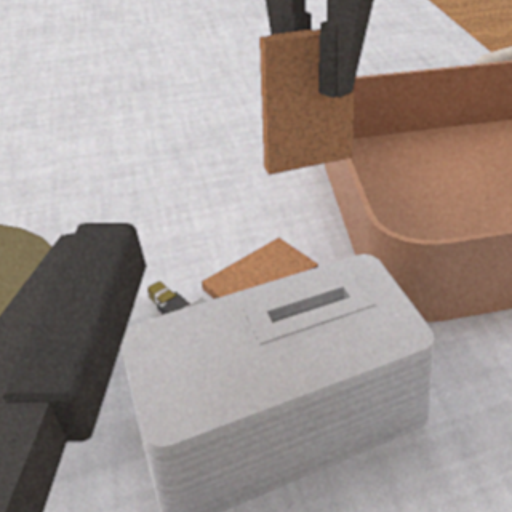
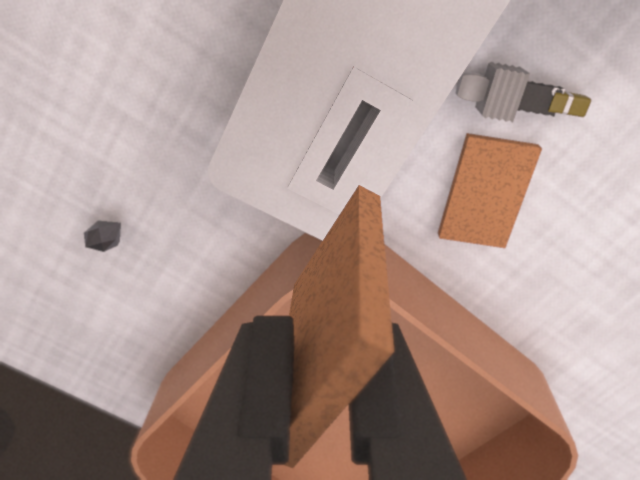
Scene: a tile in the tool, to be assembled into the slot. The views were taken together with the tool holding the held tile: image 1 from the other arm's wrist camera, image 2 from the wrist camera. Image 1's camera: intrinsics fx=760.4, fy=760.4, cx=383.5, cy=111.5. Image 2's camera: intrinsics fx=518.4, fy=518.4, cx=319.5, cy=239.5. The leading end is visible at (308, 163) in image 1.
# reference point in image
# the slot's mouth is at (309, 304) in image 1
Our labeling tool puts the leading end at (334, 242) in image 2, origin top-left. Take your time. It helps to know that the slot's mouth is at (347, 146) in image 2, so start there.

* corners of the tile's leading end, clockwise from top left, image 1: (263, 168), (346, 151), (352, 158), (268, 175)
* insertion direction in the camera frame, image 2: [0.05, -0.48, 0.87]

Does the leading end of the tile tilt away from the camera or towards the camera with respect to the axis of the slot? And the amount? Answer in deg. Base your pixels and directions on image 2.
towards, 2°

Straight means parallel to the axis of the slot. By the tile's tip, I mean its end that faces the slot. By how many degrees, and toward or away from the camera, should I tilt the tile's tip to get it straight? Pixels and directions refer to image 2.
2 degrees, away from the camera.

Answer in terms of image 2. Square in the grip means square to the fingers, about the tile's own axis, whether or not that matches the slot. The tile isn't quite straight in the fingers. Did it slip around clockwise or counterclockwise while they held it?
It slipped around clockwise, 28 degrees.
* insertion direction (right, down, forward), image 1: [-0.01, 0.88, 0.48]
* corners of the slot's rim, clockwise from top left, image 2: (362, 99), (380, 110), (333, 189), (315, 180)
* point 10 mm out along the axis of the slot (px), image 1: (308, 282)
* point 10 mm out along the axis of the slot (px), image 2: (347, 158)
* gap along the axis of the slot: 59.8 mm

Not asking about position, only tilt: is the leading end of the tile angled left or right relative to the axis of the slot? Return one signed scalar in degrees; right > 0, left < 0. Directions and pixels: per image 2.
1
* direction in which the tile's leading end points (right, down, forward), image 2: [0.06, -0.52, 0.85]
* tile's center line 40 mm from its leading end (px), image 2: (324, 388)
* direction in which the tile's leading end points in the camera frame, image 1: [-0.04, 0.89, 0.45]
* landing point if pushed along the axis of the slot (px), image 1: (314, 306)
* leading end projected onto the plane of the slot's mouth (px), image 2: (339, 147)
